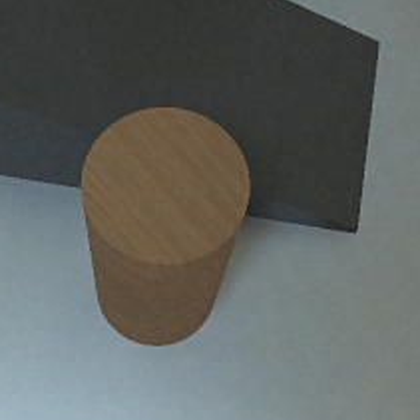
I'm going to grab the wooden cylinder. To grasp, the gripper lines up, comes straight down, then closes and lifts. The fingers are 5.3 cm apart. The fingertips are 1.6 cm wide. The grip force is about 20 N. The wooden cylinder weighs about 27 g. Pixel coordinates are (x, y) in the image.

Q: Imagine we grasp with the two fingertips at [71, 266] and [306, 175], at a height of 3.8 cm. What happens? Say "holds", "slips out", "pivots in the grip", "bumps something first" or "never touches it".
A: holds
